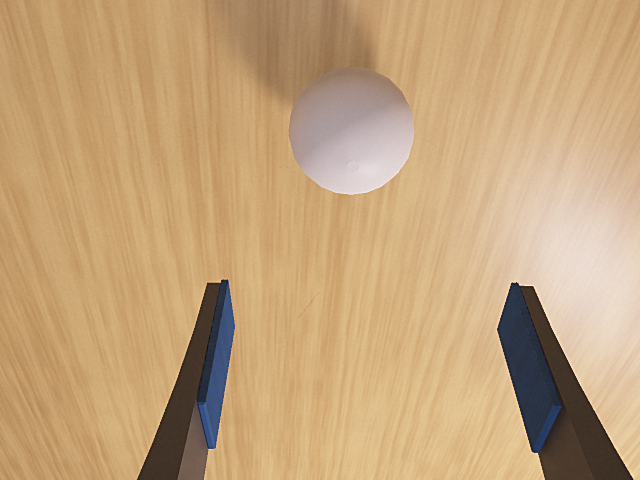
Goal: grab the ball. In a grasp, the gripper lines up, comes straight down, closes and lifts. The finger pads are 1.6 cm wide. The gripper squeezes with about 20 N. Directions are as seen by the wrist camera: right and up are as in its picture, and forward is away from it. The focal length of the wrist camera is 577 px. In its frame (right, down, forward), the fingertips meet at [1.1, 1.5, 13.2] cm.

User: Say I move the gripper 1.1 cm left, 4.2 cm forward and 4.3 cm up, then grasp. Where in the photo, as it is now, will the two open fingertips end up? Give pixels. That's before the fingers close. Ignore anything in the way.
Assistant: [217, 145] and [422, 147]

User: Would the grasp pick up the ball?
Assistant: Yes.
